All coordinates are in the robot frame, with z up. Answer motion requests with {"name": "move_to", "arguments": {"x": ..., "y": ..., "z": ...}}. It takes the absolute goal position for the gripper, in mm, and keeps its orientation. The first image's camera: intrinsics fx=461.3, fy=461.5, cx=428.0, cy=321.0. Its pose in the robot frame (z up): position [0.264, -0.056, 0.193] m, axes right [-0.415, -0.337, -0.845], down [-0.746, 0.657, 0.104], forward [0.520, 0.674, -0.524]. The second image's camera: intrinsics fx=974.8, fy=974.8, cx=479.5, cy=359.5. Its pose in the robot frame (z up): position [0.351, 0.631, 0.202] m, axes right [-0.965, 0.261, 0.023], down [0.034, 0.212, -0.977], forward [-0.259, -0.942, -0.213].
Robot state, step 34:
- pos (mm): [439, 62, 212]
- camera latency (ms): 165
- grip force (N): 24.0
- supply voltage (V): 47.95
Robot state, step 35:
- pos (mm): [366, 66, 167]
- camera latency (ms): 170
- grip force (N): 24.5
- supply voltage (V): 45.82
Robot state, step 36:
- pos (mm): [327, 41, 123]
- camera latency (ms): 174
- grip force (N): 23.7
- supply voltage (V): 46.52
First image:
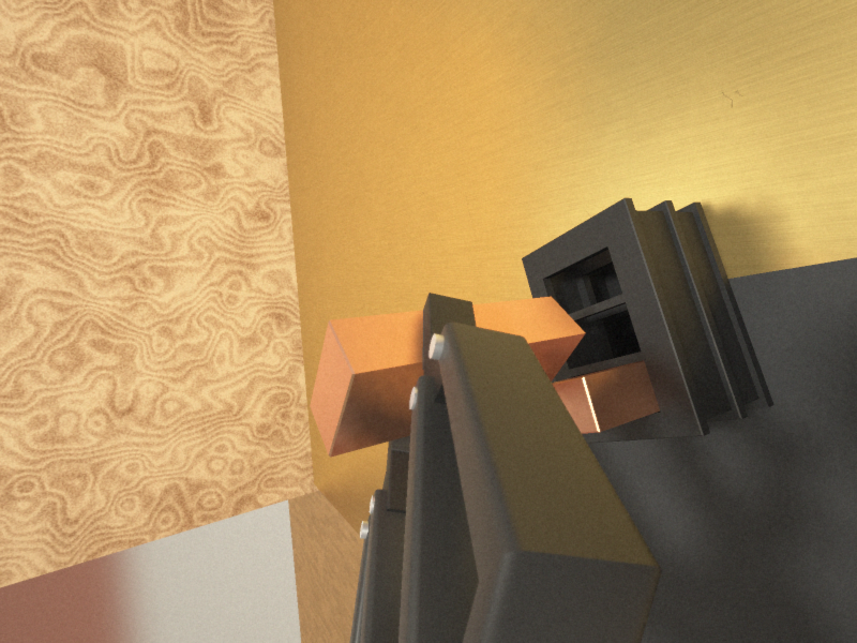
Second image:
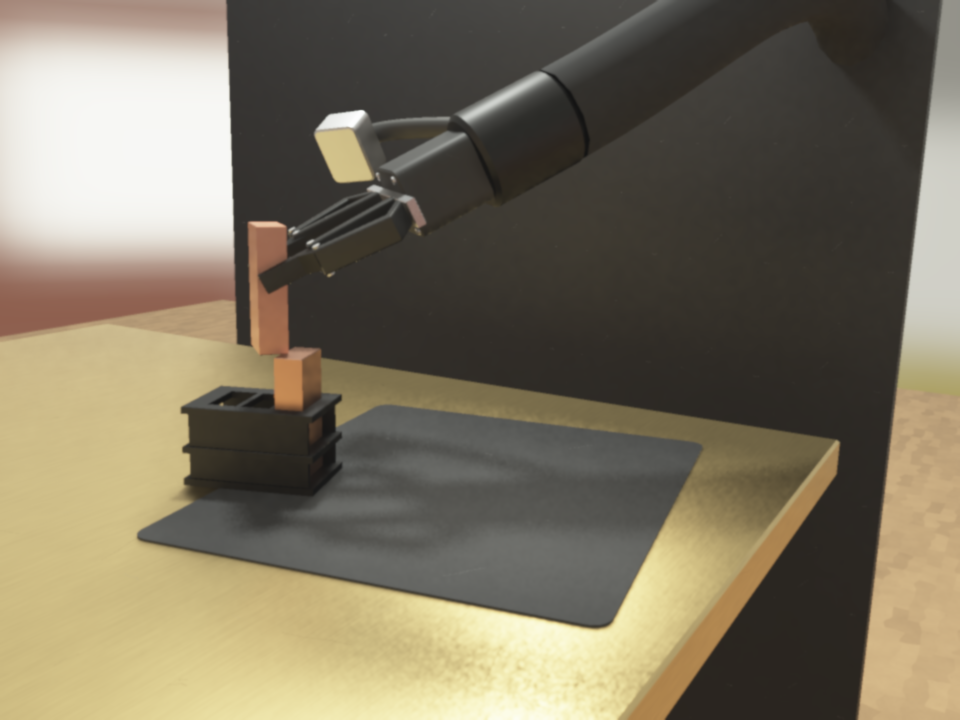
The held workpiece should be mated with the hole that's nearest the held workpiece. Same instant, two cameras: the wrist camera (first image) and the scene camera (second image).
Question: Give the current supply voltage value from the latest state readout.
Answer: 46.52 V
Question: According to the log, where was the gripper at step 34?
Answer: [439, 62, 212]
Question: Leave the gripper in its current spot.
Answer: {"name": "move_to", "arguments": {"x": 327, "y": 41, "z": 123}}
